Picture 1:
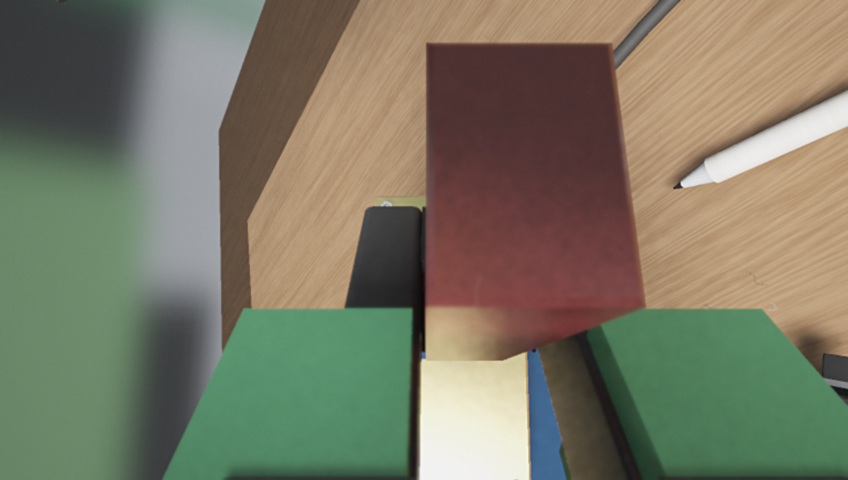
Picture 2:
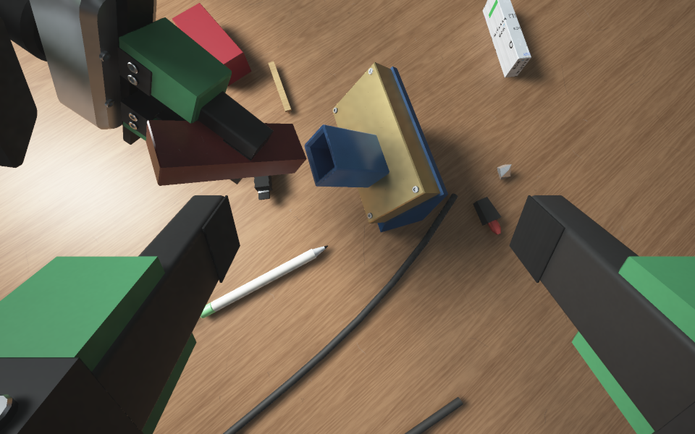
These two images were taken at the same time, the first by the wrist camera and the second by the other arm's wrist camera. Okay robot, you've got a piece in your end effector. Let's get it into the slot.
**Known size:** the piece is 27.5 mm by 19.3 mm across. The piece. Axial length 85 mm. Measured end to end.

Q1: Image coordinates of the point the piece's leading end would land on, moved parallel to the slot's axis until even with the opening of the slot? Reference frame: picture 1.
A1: x=463, y=310

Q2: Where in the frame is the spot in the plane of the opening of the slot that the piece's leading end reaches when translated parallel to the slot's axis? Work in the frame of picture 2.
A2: x=317, y=151

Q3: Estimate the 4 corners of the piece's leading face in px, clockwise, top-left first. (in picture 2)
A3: x=293, y=125, x=306, y=158, x=295, y=171, x=283, y=140

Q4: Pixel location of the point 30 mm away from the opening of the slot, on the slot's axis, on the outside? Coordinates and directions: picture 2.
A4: x=283, y=152

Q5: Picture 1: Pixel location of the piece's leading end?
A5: x=463, y=306

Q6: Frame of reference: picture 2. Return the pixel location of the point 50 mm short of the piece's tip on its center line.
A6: x=221, y=151

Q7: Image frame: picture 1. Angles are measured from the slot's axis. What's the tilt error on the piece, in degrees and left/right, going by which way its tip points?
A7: 4° left

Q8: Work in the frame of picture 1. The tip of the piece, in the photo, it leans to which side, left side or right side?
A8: left

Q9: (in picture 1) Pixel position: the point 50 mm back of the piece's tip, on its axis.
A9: x=485, y=256

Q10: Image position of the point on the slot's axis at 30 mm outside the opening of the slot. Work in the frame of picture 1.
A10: x=460, y=286

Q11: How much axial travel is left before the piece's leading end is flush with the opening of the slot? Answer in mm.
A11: 19.7 mm

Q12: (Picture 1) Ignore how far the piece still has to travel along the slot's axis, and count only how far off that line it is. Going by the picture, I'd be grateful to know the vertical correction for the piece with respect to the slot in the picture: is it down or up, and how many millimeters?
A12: Up, 4.1 mm

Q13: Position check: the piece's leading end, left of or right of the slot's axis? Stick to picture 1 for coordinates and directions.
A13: Right

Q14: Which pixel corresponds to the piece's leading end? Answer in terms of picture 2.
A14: x=294, y=149

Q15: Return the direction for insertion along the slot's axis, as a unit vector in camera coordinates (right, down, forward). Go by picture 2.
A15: [0.75, -0.05, 0.66]

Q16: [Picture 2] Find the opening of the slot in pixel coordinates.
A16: x=319, y=156

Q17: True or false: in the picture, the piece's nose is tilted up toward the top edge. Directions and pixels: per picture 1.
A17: False

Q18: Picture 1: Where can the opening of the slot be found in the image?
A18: x=460, y=296

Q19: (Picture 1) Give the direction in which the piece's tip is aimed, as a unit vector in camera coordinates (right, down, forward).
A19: [0.00, 0.29, 0.96]

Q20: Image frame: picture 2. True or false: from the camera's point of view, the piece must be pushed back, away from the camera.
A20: False
